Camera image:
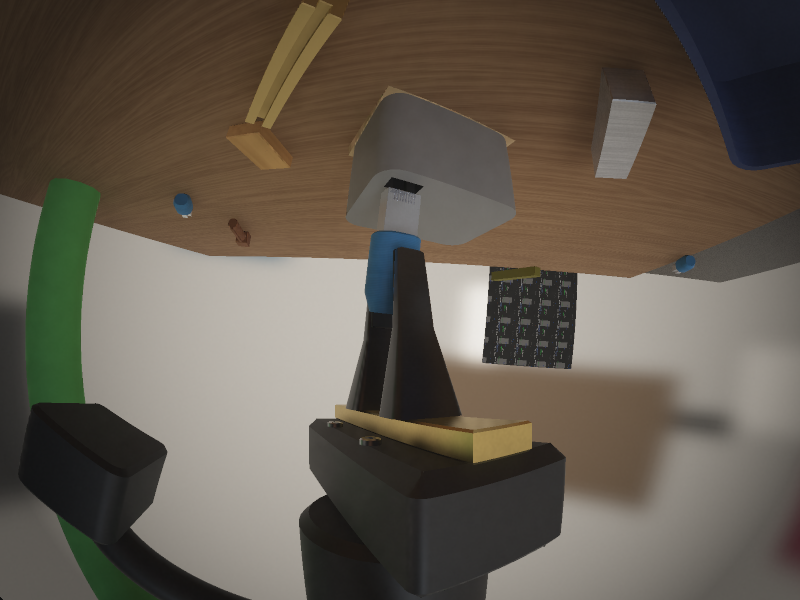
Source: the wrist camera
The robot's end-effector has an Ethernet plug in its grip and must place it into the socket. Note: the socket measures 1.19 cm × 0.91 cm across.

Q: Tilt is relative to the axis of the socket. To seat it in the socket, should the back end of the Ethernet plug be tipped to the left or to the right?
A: right
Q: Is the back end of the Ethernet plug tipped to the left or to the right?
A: left
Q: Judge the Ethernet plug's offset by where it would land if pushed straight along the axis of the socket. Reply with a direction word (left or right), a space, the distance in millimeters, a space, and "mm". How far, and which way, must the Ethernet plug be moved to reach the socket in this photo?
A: right 0.7 mm
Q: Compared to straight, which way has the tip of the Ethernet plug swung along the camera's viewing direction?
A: Toward the camera
